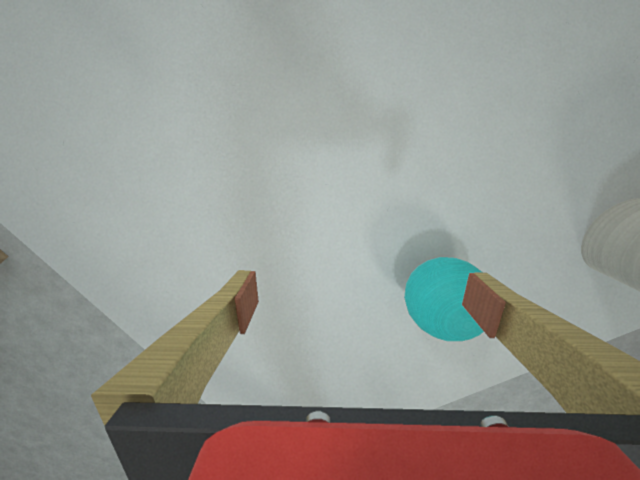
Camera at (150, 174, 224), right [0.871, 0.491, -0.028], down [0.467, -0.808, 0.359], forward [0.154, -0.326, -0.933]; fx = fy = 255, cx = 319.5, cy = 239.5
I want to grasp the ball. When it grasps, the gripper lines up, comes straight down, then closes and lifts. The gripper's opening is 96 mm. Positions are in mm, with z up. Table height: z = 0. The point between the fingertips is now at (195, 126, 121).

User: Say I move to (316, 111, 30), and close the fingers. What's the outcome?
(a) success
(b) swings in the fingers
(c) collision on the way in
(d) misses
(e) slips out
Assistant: a

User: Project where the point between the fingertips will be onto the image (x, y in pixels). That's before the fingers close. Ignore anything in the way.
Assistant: (454, 305)

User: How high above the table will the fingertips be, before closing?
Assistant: 30 mm
